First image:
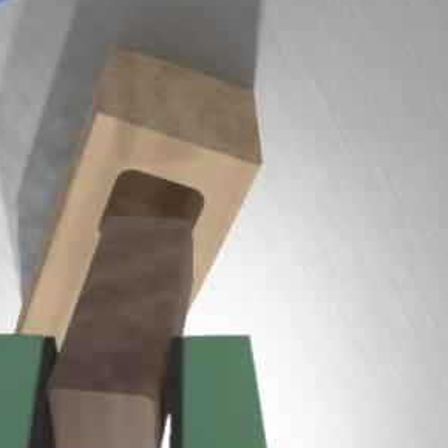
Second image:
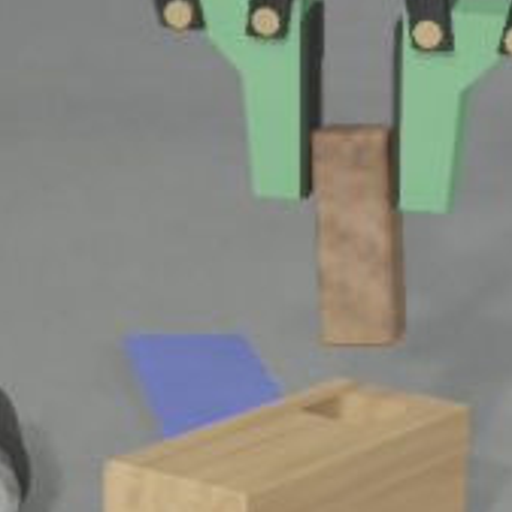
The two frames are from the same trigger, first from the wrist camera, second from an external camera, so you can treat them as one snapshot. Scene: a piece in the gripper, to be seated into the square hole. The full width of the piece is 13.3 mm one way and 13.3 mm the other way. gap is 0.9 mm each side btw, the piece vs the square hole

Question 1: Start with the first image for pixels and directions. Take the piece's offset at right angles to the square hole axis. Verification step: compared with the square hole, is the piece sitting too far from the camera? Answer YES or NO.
NO
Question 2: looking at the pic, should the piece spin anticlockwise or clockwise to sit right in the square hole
clockwise
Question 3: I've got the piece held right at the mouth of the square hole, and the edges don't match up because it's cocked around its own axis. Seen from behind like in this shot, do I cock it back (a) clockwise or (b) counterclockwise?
a
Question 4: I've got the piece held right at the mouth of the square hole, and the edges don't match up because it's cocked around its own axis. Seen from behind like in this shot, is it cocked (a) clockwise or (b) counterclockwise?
b
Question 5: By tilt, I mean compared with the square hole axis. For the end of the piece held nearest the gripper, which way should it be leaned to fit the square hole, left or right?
right
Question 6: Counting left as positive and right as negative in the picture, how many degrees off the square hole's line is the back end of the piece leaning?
5°
